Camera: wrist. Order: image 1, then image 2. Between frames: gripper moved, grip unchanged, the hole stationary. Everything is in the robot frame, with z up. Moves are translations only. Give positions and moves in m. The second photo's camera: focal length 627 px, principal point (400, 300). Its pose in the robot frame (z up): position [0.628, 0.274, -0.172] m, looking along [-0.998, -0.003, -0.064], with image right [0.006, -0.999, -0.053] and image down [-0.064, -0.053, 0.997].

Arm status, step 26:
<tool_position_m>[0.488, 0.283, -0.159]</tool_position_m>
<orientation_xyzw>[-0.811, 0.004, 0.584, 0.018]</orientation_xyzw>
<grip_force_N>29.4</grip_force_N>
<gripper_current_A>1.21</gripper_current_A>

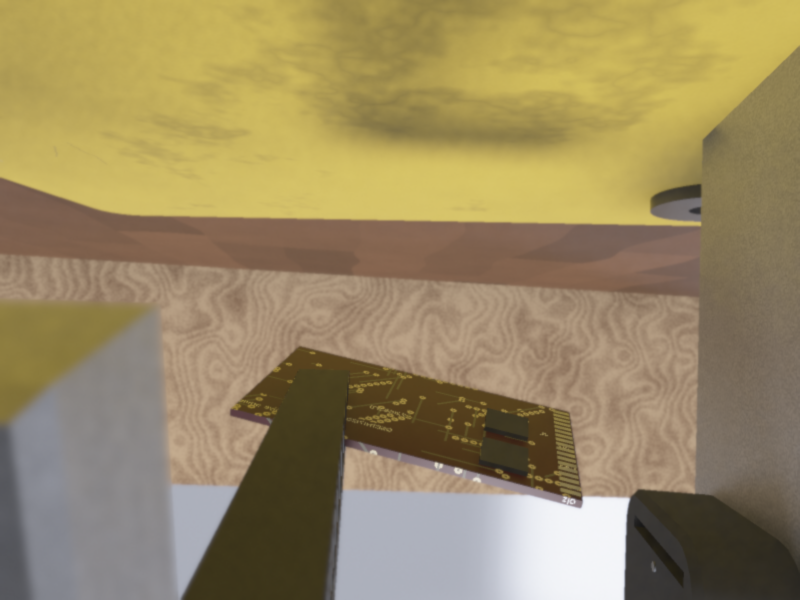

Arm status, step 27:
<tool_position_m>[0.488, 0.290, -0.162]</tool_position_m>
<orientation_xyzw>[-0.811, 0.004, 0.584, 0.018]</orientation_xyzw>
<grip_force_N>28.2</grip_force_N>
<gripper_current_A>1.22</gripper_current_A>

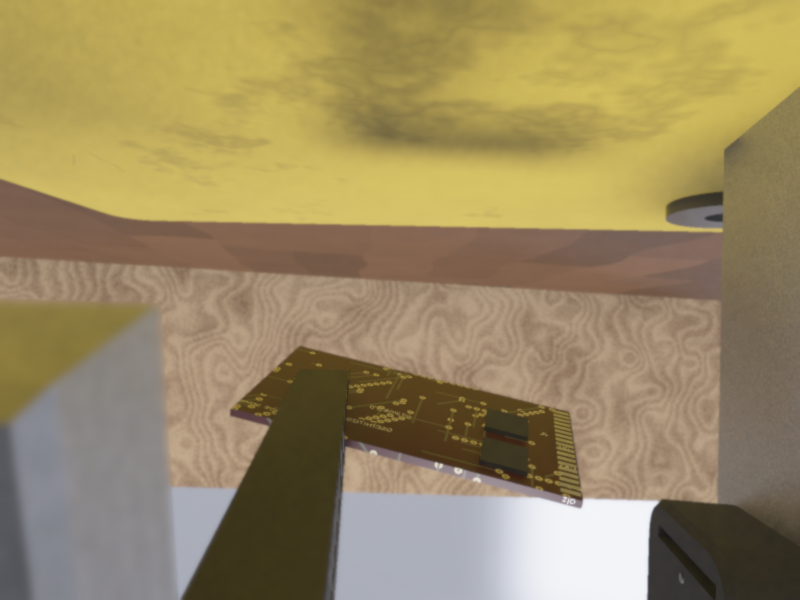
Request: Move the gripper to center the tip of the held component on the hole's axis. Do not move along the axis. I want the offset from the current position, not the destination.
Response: [-0.009, -0.001, 0.021]

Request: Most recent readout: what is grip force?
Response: 28.2 N
